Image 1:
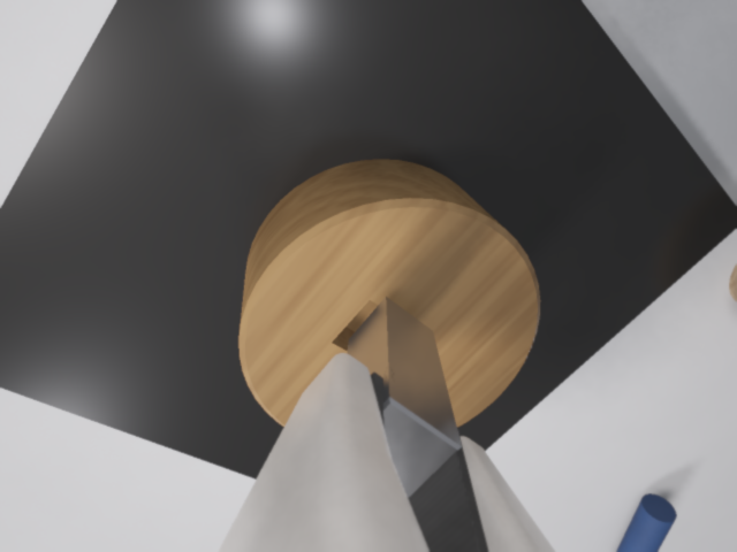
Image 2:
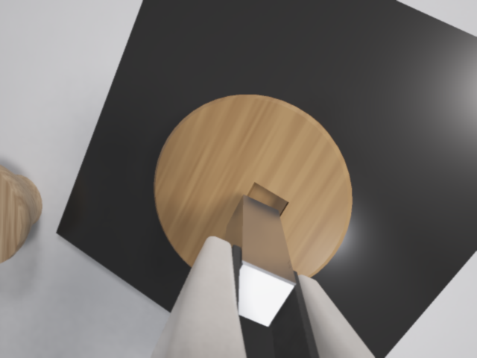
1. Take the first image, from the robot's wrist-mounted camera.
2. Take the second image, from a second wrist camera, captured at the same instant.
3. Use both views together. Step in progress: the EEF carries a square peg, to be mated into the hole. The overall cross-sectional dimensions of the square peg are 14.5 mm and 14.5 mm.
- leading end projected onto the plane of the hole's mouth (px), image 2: x=253, y=215
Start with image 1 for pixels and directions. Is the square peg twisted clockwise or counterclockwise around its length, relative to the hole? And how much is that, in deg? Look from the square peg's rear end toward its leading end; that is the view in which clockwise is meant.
1° counterclockwise
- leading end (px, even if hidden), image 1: x=390, y=334
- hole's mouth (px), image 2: x=262, y=208
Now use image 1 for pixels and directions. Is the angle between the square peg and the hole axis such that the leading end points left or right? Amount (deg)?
8° right
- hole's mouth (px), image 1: x=373, y=335
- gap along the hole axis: 3.2 mm
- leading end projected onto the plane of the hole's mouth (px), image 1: x=387, y=326
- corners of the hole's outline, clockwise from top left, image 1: x=369, y=299, x=414, y=327, x=376, y=367, x=331, y=342
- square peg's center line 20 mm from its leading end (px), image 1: x=392, y=377
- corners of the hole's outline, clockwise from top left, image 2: x=254, y=181, x=289, y=202, x=269, y=234, x=236, y=214
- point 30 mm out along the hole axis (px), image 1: x=401, y=426
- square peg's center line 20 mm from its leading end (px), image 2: x=253, y=246
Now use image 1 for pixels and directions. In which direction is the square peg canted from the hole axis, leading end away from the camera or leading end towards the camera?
away
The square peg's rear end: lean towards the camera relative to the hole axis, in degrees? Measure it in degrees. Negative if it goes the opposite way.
14
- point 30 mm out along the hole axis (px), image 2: x=243, y=236
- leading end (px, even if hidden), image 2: x=252, y=217
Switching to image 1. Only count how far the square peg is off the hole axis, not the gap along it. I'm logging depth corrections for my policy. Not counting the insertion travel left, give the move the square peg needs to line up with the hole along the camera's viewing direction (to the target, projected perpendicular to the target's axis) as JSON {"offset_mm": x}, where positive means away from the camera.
{"offset_mm": 1.1}
